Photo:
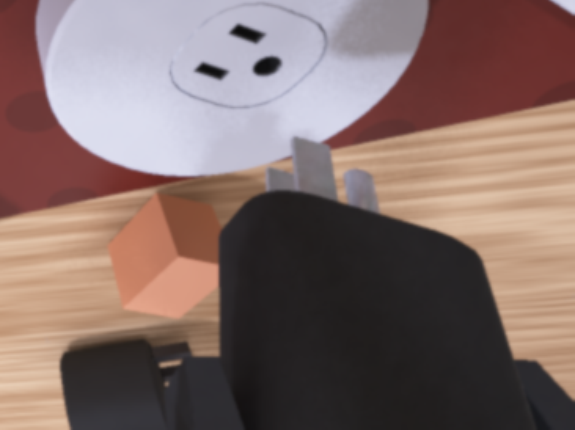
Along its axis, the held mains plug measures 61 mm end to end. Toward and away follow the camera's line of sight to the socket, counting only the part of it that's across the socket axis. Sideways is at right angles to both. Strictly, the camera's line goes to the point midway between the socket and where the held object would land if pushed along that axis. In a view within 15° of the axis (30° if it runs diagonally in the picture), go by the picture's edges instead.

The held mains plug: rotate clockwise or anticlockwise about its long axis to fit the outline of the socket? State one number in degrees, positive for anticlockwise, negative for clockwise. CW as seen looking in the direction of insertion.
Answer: -22
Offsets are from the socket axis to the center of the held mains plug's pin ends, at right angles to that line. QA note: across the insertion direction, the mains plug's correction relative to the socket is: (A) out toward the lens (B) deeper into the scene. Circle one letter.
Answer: A
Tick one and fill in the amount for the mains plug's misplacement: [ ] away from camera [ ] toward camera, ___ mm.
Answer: Away from camera, 5.6 mm
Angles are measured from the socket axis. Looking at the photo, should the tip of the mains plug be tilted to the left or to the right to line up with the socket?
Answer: To the left.
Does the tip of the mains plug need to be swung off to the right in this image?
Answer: No.
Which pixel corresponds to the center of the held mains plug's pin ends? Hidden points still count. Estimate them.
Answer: [324, 164]
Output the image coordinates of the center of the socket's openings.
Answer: [247, 59]
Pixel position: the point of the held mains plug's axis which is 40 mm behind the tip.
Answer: [359, 407]
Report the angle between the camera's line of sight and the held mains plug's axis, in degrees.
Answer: 58°
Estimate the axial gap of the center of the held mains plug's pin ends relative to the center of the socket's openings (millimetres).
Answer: 26.0 mm
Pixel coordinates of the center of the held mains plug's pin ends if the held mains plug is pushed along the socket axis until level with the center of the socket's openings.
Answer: [262, 70]
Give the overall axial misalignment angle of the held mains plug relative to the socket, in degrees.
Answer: 22°
